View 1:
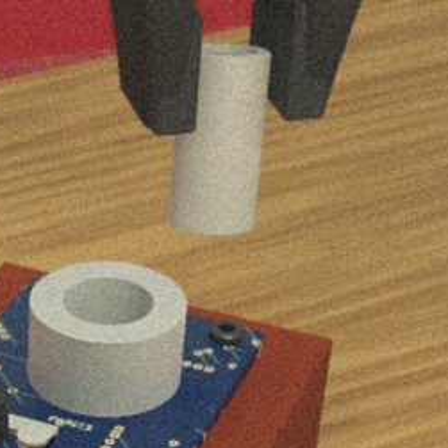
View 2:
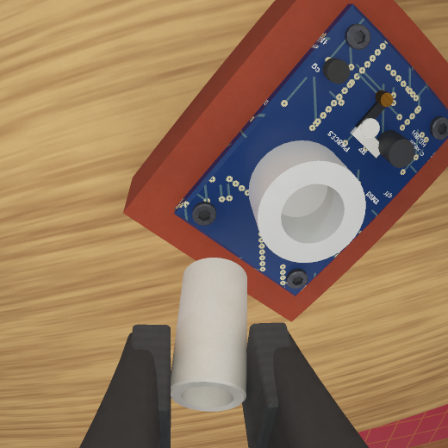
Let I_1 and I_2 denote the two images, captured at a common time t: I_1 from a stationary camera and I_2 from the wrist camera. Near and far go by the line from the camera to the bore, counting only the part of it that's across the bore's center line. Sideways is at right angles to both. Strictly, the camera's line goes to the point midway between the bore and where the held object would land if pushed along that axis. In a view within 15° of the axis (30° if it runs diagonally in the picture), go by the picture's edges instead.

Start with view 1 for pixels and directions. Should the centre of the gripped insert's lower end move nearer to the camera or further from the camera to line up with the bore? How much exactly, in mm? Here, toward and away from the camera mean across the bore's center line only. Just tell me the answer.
Nearer, 21 mm
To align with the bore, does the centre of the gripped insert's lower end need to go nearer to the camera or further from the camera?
Nearer
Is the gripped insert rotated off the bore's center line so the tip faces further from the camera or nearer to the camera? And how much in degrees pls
Nearer, 15.9°
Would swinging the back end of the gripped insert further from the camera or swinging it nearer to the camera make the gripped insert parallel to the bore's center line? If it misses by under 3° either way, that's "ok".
Nearer
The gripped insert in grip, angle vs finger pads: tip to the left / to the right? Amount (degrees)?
Left, 6.3°
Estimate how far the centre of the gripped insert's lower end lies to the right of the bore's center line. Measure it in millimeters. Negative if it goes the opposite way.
16
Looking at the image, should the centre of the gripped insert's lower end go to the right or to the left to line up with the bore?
Left
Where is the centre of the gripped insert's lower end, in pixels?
(210, 224)
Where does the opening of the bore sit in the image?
(108, 300)
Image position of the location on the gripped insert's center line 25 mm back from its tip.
(223, 77)
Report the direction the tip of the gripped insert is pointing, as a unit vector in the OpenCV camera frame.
[-0.03, 0.92, 0.39]
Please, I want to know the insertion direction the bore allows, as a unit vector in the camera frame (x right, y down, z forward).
[0.01, 0.78, 0.63]
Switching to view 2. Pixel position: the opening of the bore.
(313, 214)
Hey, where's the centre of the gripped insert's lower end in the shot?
(215, 279)
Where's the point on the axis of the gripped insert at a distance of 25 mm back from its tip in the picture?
(208, 376)
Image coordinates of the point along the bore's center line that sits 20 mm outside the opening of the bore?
(340, 263)
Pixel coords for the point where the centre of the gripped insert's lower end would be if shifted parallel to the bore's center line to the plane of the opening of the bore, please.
(214, 270)
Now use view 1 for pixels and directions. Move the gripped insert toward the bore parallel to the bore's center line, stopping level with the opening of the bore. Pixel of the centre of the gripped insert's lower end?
(208, 243)
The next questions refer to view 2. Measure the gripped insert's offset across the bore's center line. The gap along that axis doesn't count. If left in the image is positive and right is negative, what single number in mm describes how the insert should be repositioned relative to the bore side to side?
-26 mm
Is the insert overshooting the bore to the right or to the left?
left
